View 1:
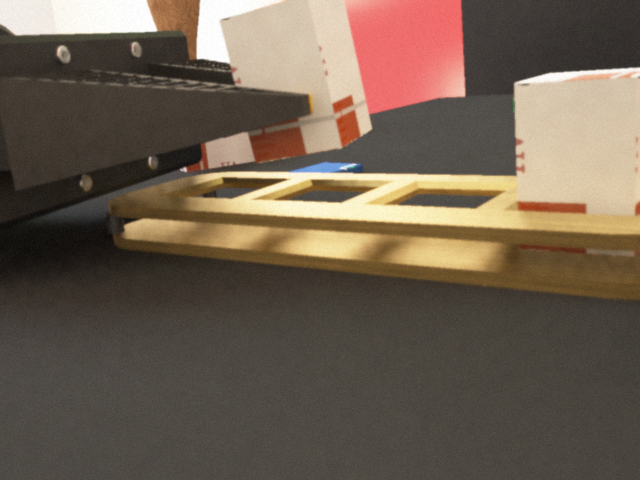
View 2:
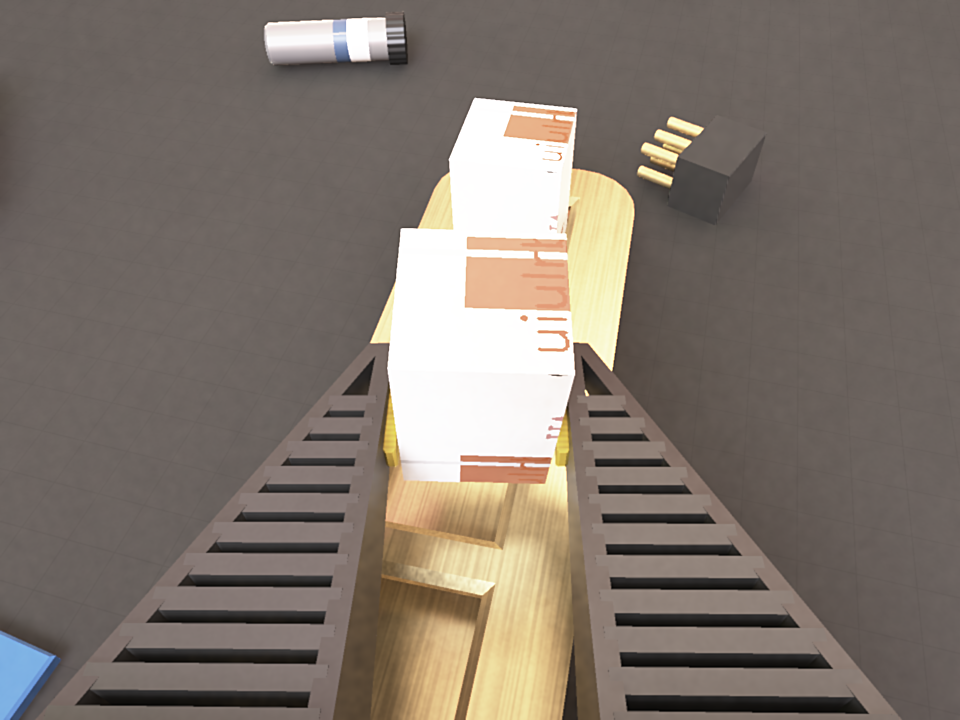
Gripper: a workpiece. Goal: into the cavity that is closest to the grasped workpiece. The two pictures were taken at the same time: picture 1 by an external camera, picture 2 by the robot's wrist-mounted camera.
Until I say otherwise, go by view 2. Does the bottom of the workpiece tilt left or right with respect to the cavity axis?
left

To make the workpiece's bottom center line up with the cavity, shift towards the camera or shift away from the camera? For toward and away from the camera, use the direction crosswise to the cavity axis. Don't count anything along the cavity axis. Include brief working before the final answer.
View 2: bottom at (475, 419), cavity at (443, 465)
View 1: bottom at (315, 145), cavity at (324, 189)
Let g be the gap along the axis, d the offset away from view 2's camera, and s the offset to the right in view 2
s ≈ 7.0 mm
In view 2 it looks 7.7 mm out along the axis: 0.53 g + 0.85 d - 0.04 s = 7.7
In view 1 it looks 12.2 mm out along the axis: 0.98 g - 0.05 d - 0.18 s = 12.2
Solving: g = 13.8 mm, d = 0.8 mm
So: towards

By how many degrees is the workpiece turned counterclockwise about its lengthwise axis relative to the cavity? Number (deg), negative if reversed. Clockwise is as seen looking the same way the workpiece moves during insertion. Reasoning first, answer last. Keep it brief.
Across its bottom, its midline runs from (408, 417) to (543, 421)
Matched to the cavity, that would run from (410, 405) to (542, 433)
So it's rolled about 12° counterclockwise
So: 12

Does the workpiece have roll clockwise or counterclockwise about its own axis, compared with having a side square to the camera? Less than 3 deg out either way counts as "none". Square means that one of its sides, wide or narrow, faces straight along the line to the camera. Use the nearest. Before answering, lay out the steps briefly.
Across its bottom, its midline runs from (408, 417) to (543, 421)
Square to the camera, that would run from (408, 415) to (543, 423)
So it's rolled about 2° counterclockwise
So: none

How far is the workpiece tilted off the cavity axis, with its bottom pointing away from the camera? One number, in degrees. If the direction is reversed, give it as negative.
7

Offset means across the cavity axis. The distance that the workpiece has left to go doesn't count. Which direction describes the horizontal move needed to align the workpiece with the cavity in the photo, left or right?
Left
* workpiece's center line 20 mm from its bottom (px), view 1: (298, 73)
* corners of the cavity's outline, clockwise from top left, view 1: (259, 198), (312, 180), (386, 181), (338, 201)
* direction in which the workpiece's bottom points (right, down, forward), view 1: [0.23, 0.94, 0.25]
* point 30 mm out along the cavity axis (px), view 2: (432, 371)
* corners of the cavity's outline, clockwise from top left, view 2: (398, 402), (520, 423), (494, 538), (358, 511)
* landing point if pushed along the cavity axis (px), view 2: (477, 459)
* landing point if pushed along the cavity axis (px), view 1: (320, 194)

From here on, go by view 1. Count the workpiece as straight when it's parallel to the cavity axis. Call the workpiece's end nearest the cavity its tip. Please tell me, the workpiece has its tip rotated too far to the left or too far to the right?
Too far to the right.

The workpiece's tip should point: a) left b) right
a
